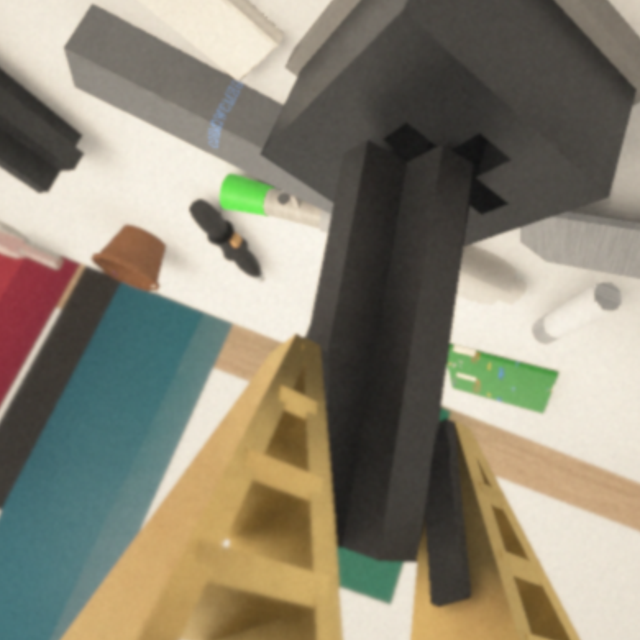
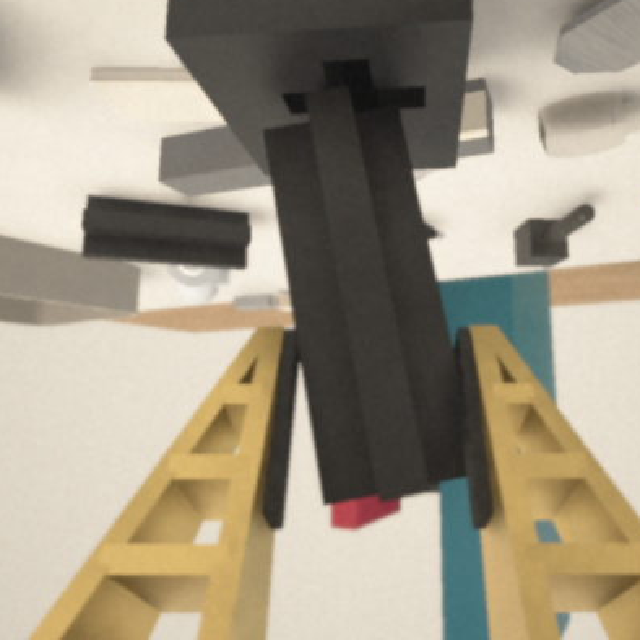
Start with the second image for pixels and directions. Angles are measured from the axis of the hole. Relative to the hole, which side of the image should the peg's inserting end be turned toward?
Right

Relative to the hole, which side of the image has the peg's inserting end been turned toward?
Left

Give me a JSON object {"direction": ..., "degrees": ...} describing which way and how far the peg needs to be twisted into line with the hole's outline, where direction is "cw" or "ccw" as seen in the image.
{"direction": "ccw", "degrees": 5}

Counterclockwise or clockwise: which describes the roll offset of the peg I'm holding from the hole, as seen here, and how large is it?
Clockwise, 5°.

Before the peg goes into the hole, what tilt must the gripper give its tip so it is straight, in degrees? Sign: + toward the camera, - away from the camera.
+3°

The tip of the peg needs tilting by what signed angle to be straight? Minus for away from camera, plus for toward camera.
+3°

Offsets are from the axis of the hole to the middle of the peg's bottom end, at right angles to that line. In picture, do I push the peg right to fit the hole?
Yes

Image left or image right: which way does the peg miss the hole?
Image left

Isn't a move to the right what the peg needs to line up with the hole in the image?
Yes

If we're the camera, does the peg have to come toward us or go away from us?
toward us
